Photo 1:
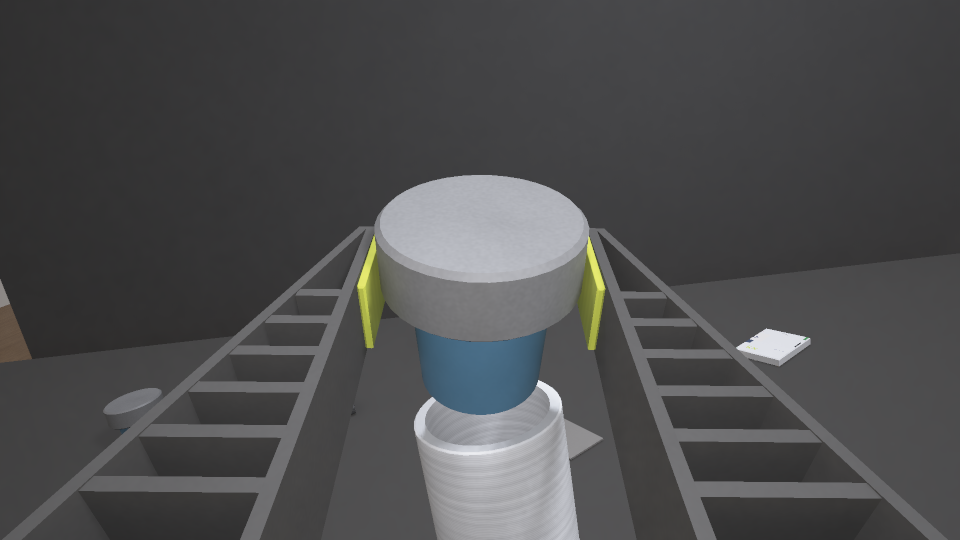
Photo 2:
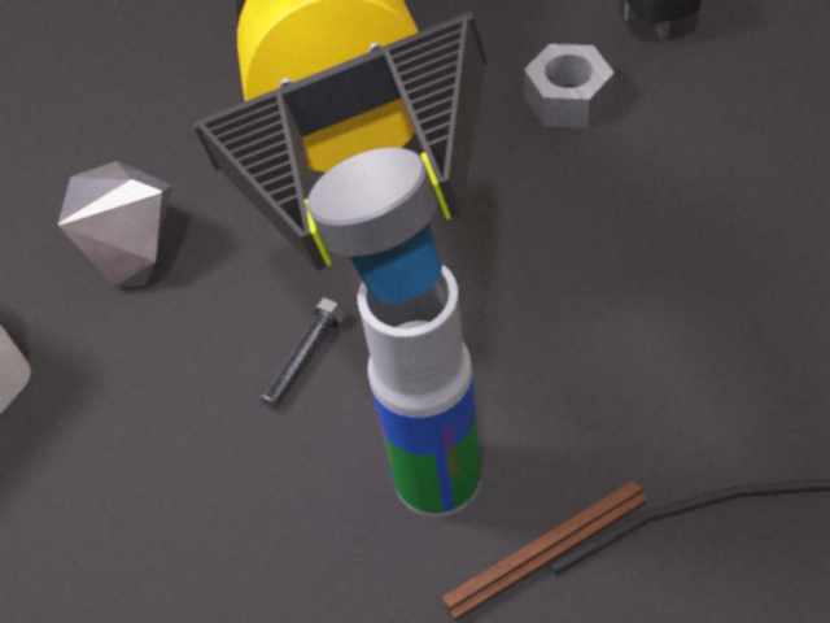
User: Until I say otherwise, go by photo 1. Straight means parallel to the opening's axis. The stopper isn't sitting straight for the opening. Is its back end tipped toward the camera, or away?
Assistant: Toward

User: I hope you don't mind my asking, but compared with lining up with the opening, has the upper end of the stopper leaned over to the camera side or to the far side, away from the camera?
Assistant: Camera side

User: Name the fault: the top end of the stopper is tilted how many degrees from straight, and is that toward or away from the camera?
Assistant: 19 degrees toward the camera

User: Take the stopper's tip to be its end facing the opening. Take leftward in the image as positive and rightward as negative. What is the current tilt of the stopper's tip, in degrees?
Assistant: 7°
